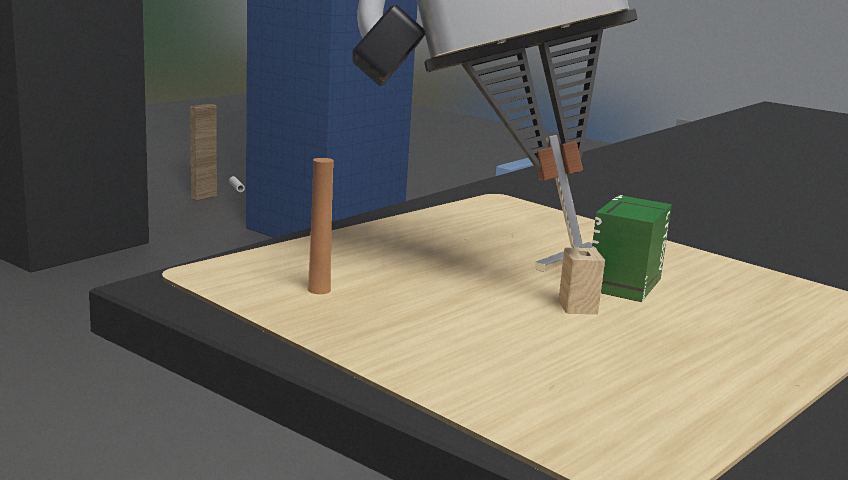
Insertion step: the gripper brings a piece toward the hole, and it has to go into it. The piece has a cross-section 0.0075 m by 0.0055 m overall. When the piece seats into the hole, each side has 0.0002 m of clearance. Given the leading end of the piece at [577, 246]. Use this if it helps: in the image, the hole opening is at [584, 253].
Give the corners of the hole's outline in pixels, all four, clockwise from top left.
[577, 250], [587, 251], [591, 255], [581, 255]
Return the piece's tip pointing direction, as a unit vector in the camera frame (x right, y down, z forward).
[0.24, 0.96, 0.11]
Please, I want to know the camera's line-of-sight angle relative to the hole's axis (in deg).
72
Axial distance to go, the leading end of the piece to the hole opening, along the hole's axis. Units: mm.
4 mm
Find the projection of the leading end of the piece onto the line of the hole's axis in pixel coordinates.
[585, 246]
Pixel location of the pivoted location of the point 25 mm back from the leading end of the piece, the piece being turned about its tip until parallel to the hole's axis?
[582, 202]
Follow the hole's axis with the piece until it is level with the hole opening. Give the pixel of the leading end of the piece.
[576, 253]
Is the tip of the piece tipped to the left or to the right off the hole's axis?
right
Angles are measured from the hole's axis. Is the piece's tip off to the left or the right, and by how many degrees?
The right, 19°
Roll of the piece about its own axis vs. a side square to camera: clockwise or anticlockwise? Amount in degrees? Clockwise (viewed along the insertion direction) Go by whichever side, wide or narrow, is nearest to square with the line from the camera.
Unclear from this view: probably between 2° clockwise and 32° anticlockwise. I'd look again from closer, or from another side.
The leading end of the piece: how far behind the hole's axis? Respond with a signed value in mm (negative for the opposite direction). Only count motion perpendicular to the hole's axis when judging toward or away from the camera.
-2
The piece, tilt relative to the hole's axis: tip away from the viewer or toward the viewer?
toward
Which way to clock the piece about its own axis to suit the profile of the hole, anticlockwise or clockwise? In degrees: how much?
Can't tell exactly from this view: somewhere between 26° clockwise and 7° anticlockwise. I'd look again from closer, or from another side.
